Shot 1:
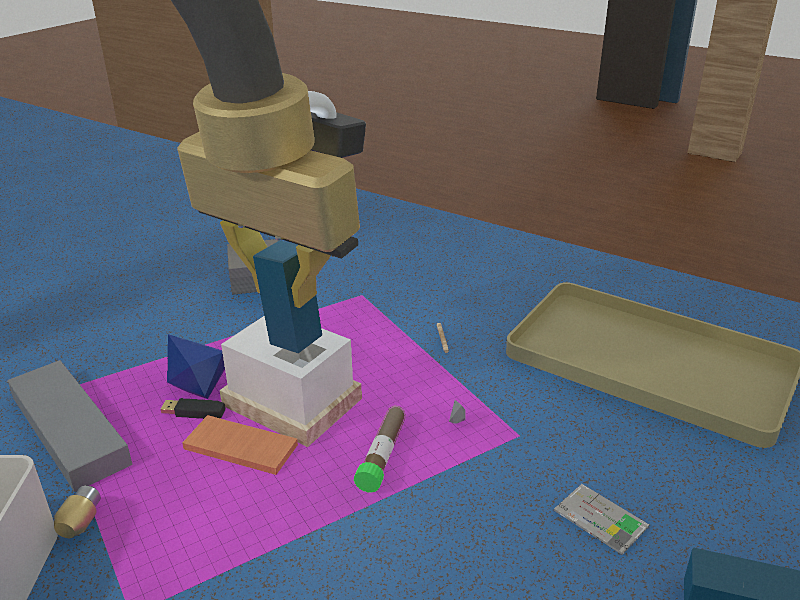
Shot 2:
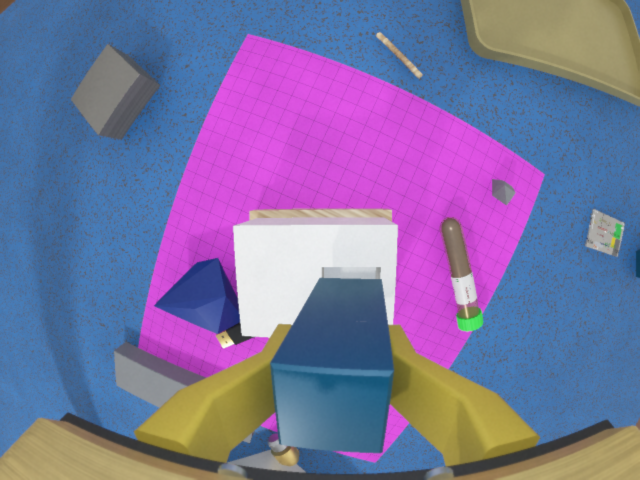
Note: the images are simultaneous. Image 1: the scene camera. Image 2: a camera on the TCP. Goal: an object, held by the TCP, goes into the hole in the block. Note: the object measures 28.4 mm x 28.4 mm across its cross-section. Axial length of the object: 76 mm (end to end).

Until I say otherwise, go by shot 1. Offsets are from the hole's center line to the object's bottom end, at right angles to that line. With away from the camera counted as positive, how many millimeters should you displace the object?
1 mm
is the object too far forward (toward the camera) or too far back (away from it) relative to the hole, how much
too far forward, 1 mm
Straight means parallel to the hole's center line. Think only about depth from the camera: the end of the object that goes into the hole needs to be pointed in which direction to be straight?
Away from the camera
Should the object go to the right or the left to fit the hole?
It should go to the right.
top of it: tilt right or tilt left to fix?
right
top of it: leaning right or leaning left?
left
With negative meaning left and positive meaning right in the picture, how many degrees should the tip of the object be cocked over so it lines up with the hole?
-4°
